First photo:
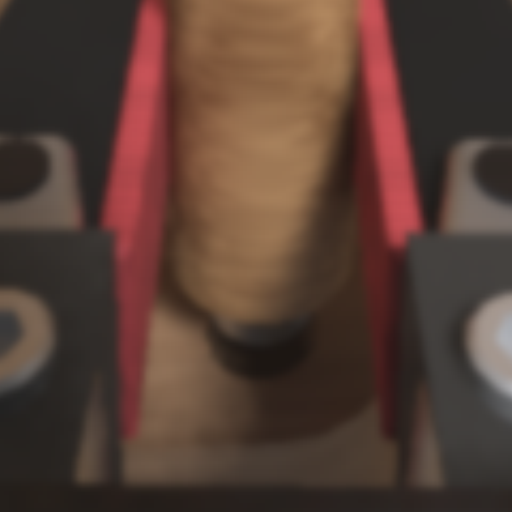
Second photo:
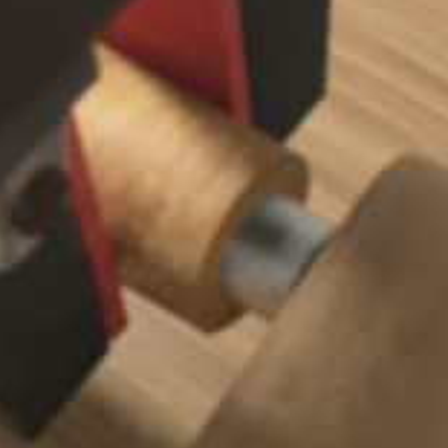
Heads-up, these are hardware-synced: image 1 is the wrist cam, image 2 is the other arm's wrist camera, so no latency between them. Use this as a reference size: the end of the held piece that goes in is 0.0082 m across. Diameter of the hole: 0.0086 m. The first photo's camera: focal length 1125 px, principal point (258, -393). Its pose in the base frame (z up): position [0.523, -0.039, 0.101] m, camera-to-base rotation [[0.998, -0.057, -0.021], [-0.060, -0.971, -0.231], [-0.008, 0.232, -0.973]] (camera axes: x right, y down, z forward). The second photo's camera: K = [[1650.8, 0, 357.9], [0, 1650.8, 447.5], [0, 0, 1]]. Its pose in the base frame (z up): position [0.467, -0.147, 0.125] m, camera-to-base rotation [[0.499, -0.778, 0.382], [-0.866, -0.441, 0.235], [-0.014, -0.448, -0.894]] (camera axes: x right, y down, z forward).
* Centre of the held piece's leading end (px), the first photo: (260, 301)
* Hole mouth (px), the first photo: (261, 329)
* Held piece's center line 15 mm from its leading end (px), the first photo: (261, 137)
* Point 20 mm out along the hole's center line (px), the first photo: (243, 109)
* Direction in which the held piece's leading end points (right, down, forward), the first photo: [-0.01, 0.97, 0.23]
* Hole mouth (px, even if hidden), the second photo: (347, 297)
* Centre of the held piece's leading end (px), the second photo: (315, 280)
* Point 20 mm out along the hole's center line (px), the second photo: (105, 181)
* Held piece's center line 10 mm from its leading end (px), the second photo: (199, 214)
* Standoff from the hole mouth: 2.6 mm
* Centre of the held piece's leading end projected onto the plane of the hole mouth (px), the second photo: (348, 296)
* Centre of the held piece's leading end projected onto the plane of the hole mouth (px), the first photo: (262, 329)

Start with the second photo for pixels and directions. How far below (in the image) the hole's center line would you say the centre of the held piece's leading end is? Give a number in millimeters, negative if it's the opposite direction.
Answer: -0.1

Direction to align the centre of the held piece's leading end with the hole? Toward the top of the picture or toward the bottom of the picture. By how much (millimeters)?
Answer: 0.1 mm down

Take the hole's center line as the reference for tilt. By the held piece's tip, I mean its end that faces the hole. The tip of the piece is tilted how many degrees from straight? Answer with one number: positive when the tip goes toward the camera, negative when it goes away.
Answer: +2°

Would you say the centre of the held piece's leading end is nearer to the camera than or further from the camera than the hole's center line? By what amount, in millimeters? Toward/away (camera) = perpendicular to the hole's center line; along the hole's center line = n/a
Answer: 0.0 mm

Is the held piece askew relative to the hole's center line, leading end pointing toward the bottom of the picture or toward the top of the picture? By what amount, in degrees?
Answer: 4° down

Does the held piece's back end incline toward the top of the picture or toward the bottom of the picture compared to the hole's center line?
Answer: Up

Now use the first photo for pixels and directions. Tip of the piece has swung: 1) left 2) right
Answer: 1

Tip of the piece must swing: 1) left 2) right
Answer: 2
